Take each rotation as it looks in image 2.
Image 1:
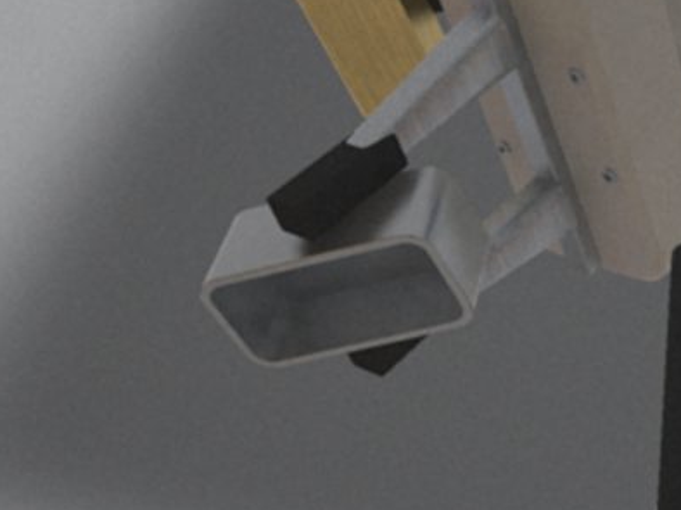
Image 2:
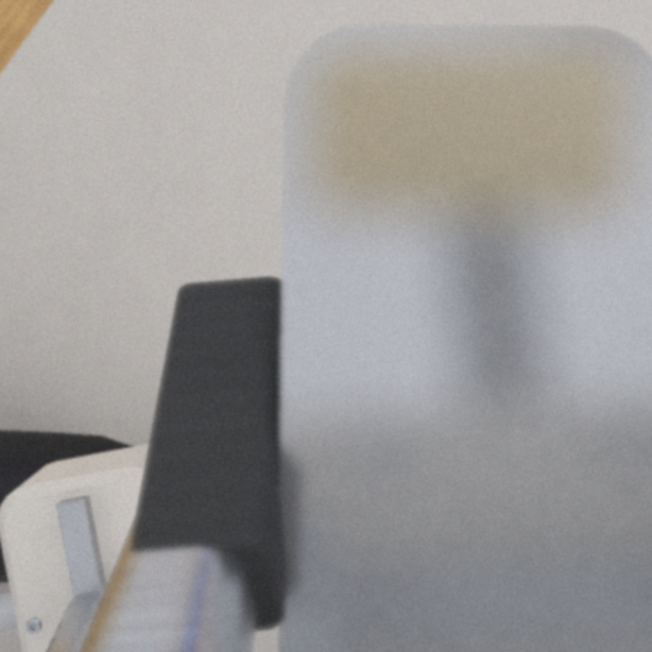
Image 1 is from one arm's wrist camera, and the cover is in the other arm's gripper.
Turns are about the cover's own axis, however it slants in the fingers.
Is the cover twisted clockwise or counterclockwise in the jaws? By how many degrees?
clockwise, 6°

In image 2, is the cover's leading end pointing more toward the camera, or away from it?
away

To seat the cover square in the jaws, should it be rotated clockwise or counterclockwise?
counterclockwise
